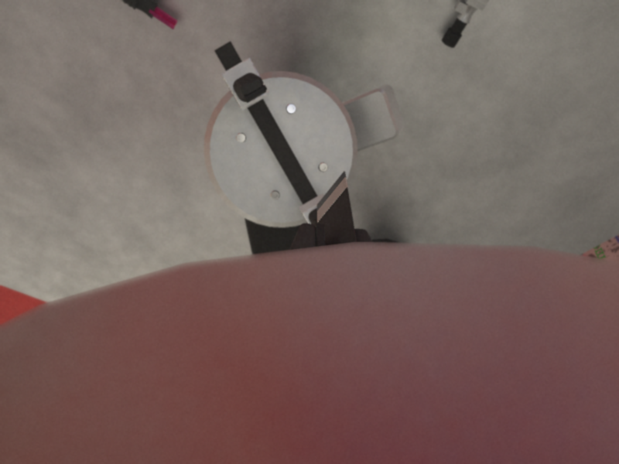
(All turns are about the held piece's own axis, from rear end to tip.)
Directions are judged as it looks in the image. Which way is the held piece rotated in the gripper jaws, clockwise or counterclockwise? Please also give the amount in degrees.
29.0 degrees clockwise
